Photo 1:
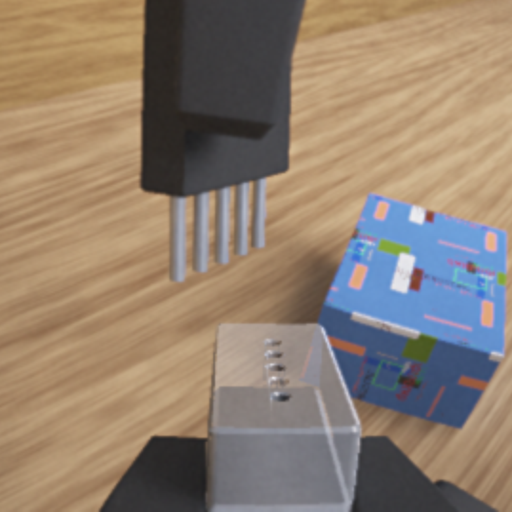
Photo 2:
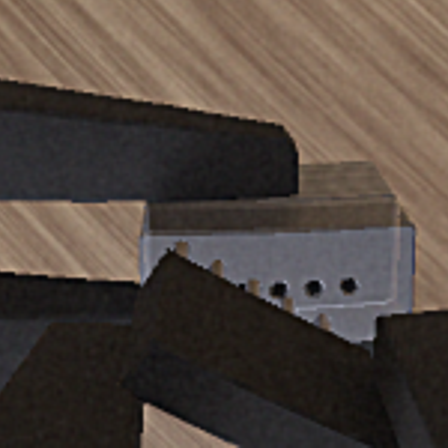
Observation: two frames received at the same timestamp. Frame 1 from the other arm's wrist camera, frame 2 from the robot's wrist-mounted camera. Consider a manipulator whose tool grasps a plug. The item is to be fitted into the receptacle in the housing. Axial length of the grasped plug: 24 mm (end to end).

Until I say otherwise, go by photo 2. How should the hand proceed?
Turn the plug 31° anticlockwise, as seen from its tail end. Shift the plug 0.23 cm to the right and 0.64 cm away from the viewer. Then slide it straight in.
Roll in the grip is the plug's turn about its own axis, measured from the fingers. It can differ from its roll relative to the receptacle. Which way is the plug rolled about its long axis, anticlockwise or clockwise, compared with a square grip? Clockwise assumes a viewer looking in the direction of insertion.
Clockwise
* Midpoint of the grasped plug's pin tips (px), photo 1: (220, 261)
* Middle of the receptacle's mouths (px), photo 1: (276, 367)
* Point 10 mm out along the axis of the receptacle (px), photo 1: (280, 277)
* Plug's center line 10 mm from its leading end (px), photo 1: (223, 158)
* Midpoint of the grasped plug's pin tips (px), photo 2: (252, 285)
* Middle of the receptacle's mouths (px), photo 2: (278, 290)
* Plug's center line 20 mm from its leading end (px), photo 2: (260, 395)
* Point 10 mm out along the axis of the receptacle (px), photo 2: (287, 332)
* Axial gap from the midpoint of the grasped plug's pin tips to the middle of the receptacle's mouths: 1.25 cm
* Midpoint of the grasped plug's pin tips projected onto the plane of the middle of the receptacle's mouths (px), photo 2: (245, 237)
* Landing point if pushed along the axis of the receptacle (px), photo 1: (218, 379)
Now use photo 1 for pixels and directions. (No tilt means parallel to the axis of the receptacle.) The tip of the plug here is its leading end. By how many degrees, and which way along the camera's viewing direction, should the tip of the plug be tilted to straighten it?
2° toward the camera
